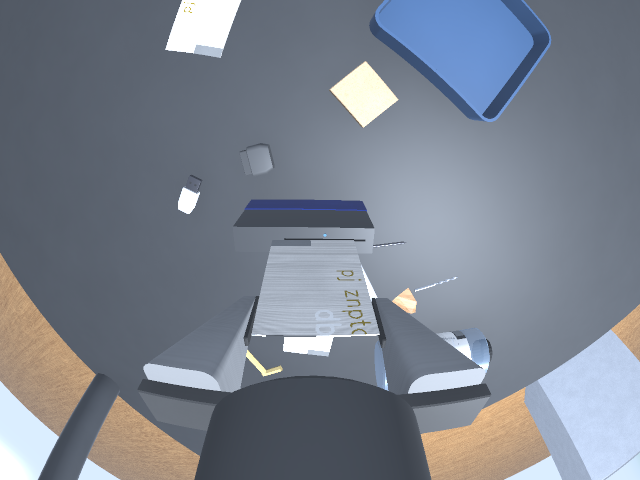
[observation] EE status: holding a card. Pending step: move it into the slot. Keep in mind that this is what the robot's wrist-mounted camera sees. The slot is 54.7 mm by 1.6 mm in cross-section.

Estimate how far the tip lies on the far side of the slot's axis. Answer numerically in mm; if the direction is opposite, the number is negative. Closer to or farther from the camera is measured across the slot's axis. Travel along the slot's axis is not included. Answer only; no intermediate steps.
-0.9
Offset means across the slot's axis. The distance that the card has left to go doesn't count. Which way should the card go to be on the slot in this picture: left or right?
right
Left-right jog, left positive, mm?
-7.8 mm
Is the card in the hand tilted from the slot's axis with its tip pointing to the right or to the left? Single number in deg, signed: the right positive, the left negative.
-2
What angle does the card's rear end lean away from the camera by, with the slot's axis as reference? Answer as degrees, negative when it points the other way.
3
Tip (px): (313,240)
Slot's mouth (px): (324,239)
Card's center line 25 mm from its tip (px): (313,260)
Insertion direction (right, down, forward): [0.00, -0.44, 0.90]
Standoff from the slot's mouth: 2.8 mm
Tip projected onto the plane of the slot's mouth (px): (313,238)
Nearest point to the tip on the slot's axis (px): (325,241)
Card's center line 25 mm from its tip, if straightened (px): (312,258)
